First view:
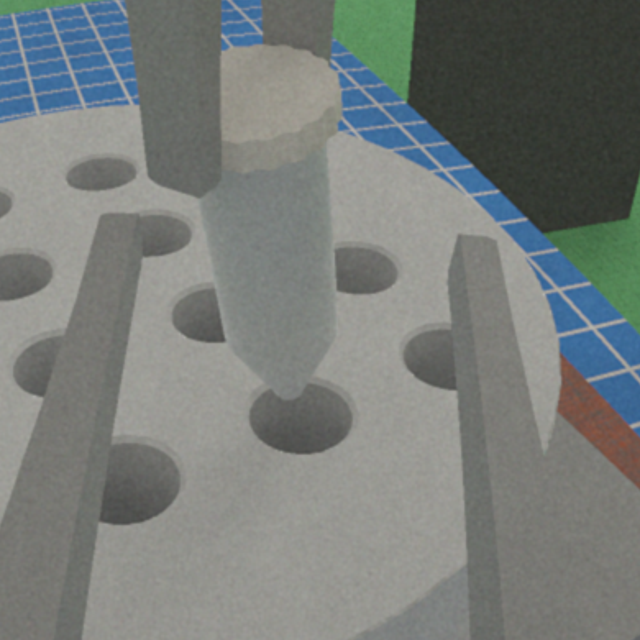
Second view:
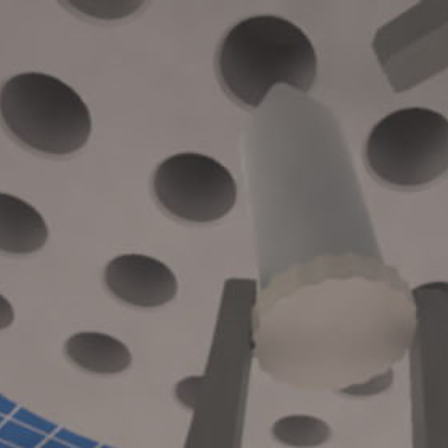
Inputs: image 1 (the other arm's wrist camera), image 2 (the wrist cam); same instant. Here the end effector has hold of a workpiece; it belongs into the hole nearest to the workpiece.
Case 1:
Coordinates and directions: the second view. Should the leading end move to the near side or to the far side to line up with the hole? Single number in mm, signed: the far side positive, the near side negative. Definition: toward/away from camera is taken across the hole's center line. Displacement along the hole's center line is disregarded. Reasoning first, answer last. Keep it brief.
The second view: leading end at (280, 94), hole at (267, 67)
The first view: leading end at (289, 389), hole at (301, 412)
Let g be the gap along the axis, d the offset away from the second view's camera, and s the offset to the right in the second view
s ≈ 4.1 mm
In the second view it looks 5.2 mm out along the axis: 0.48 g + 0.88 d - 0.02 s = 5.2
In the first view it looks 5.2 mm out along the axis: 0.72 g + 0.41 d - 0.55 s = 5.2
Solving: g = 10.1 mm, d = 0.5 mm
=> -0.5
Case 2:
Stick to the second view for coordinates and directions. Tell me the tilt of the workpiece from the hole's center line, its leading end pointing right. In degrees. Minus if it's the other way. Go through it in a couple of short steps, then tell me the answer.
Leading end at (280, 94)
50 mm back along its center line: (311, 229)
If it were straight, that would be at (262, 228)
The difference has a component of 48.3 px right
At about 4.98 px/mm, that's 48.3 / 4.98 = 9.7 mm
Its back end leans asin(9.7 / 50) = 11° that way, so its leading end points left
=> -11
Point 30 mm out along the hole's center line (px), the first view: (305, 311)
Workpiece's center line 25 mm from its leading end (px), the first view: (279, 314)
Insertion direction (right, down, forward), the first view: [0.01, 0.77, 0.64]
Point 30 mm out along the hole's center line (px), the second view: (256, 136)
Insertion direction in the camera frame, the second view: [0.07, -0.78, 0.62]
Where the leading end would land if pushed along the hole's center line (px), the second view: (283, 72)
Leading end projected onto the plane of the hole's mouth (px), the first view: (288, 421)
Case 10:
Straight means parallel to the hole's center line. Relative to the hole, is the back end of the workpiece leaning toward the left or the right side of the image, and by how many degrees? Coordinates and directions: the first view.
Toward the left side, 6 degrees
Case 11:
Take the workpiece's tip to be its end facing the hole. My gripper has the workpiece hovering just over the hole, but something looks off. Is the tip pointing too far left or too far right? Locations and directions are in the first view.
Too far right.
